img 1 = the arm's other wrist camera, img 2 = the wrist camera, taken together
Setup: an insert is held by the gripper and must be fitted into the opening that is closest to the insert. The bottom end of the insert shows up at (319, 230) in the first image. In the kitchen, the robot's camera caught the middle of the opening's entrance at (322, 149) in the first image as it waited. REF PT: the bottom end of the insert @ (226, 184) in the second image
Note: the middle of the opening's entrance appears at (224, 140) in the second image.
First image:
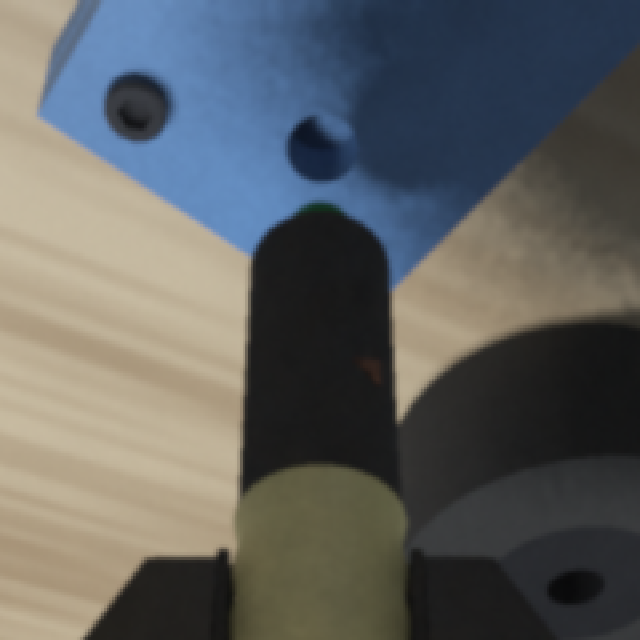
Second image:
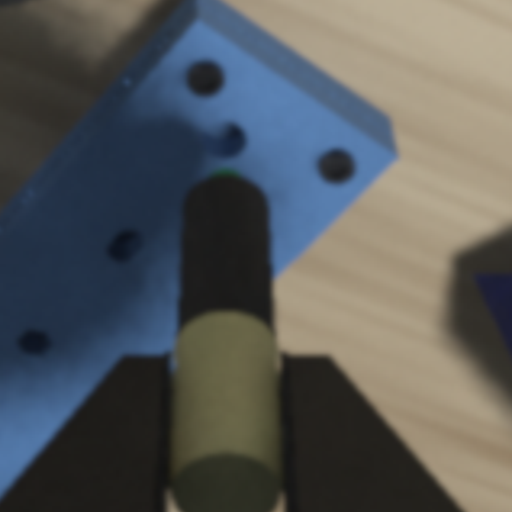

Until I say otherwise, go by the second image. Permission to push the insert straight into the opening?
Yes. It's lined up and straight, so guide it straight in.
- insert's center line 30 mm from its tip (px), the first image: (319, 547)
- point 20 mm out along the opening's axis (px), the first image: (322, 322)
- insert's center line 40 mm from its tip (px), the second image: (226, 443)
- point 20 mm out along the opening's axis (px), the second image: (224, 240)
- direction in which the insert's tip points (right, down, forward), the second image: [0.01, -0.46, 0.89]
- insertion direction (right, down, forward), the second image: [0.01, -0.46, 0.89]
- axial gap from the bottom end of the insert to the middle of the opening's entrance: 10 mm
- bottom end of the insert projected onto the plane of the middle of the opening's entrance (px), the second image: (225, 138)
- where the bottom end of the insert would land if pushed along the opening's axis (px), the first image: (320, 152)
